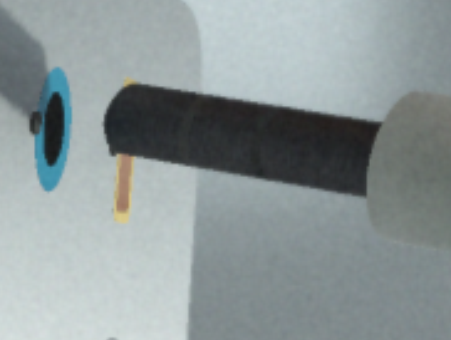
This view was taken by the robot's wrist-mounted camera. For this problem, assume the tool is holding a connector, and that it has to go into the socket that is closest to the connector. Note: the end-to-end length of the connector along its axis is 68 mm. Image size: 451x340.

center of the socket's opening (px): (53, 128)
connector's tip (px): (120, 116)
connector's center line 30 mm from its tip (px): (406, 165)
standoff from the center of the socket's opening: 5 mm
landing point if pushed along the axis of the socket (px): (60, 118)
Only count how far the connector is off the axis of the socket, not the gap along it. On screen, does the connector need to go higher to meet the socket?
No
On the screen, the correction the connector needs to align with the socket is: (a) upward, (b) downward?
(b) downward
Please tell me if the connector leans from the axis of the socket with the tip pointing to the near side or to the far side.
far side
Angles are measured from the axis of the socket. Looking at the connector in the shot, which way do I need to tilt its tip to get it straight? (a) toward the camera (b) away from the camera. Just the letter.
a
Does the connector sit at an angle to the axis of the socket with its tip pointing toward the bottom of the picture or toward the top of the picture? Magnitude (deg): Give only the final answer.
up, 9 degrees
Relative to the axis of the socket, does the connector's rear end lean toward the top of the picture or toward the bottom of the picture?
down
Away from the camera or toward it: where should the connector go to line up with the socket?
Toward it
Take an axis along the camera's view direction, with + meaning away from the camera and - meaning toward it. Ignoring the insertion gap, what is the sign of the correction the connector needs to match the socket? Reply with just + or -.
-
